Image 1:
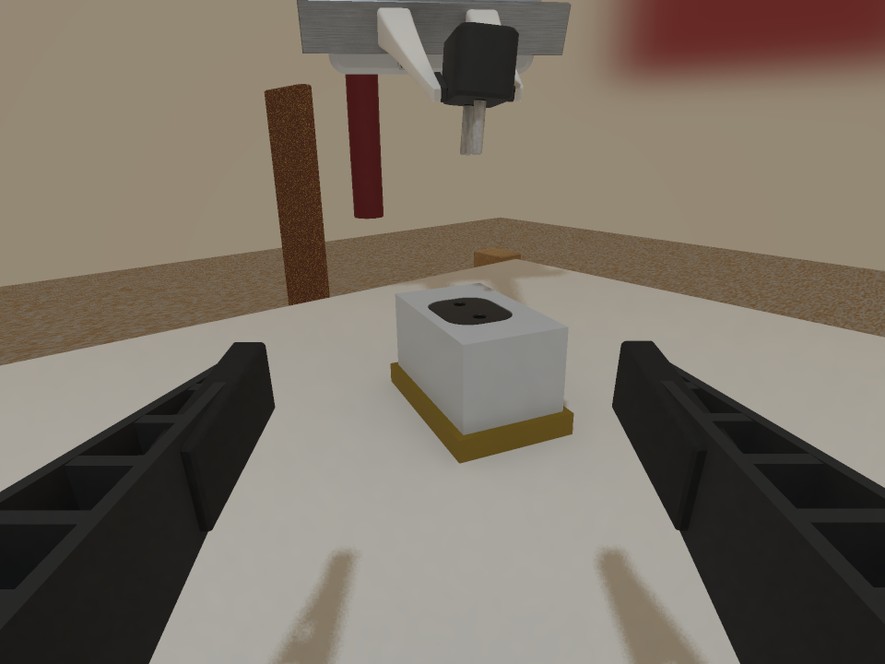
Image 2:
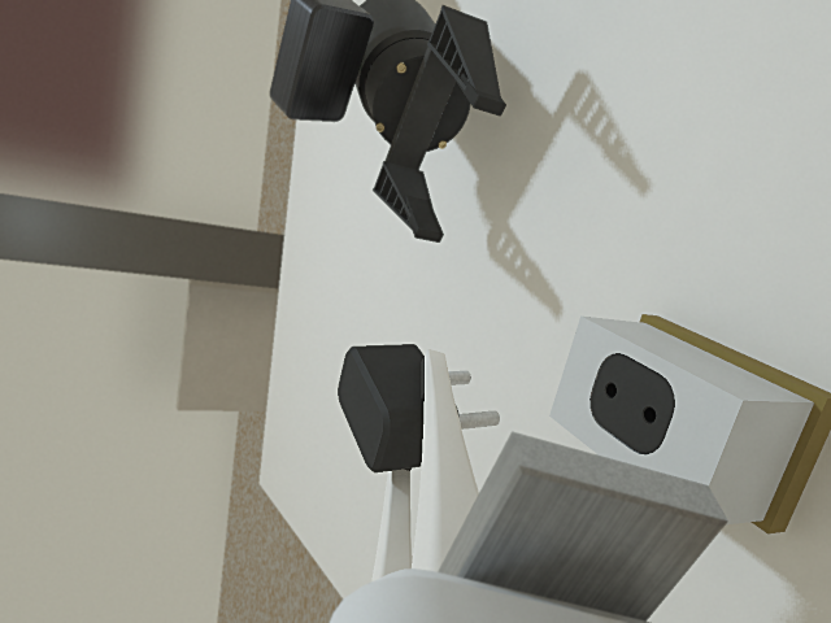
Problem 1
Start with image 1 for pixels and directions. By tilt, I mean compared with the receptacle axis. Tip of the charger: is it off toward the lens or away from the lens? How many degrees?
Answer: Toward the lens, 3°
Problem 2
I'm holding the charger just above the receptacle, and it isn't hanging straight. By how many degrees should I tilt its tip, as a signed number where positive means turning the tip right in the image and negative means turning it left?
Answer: 5°
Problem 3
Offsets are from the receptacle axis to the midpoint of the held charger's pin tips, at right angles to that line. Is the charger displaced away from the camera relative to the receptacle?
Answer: No
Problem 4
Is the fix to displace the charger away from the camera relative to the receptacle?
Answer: Yes
